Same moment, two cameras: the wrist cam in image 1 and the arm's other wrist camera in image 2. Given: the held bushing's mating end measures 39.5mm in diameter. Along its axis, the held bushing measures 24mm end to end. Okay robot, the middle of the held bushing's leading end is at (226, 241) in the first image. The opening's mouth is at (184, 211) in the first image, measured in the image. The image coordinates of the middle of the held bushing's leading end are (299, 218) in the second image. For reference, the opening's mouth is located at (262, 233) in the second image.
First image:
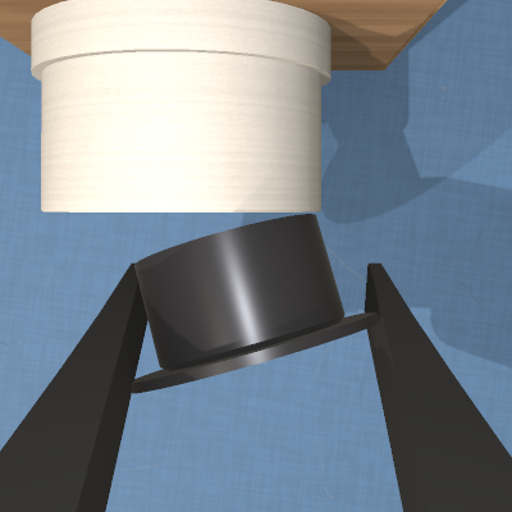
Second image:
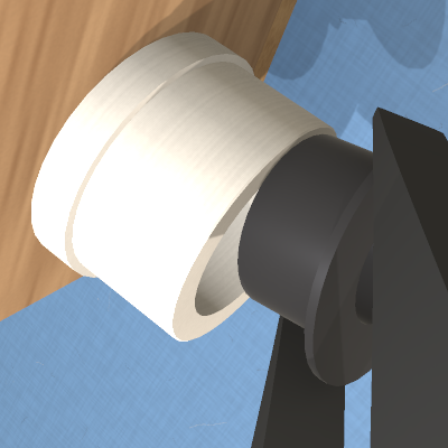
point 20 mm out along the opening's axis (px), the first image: (183, 306)
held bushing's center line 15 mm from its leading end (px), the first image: (245, 310)
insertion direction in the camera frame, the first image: [0.00, -1.00, 0.02]
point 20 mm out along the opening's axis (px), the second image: (332, 285)
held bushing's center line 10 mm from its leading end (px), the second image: (335, 236)
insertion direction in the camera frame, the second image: [-0.81, -0.53, 0.25]
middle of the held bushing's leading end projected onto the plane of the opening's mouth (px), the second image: (276, 203)
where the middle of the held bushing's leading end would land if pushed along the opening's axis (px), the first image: (226, 211)

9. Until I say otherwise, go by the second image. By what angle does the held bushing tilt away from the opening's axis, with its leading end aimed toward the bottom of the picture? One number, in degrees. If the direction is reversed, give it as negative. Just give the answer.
8

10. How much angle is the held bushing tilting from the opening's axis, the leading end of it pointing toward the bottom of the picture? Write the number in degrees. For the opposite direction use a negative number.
8

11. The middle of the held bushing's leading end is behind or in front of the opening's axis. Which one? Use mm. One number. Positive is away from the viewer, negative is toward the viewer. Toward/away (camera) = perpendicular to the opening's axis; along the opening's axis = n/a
-5.0

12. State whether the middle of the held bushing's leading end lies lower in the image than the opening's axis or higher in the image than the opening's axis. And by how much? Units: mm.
7.4 mm higher

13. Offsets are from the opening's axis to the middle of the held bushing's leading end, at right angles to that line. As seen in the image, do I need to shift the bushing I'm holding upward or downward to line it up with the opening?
downward

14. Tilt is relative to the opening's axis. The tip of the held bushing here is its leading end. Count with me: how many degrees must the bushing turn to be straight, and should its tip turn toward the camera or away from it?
15 degrees, toward the camera.

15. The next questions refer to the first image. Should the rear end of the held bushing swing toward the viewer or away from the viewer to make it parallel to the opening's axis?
away
